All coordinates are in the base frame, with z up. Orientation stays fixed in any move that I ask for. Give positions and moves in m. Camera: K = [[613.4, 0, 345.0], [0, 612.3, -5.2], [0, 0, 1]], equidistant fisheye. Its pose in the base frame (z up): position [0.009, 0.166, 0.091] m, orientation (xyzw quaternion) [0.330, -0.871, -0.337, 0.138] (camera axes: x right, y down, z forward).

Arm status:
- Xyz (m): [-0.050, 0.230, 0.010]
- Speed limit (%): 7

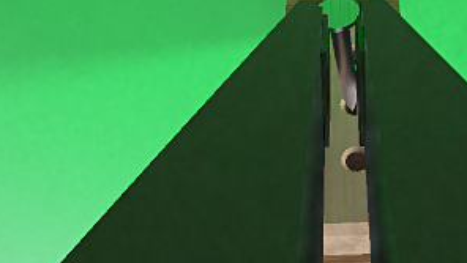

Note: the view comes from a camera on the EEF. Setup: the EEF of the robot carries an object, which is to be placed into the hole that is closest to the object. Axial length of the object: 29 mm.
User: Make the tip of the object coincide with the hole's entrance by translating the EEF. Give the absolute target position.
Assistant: [-0.051, 0.230, 0.008]
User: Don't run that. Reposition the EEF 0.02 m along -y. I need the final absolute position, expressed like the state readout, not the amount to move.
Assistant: [-0.050, 0.210, 0.010]
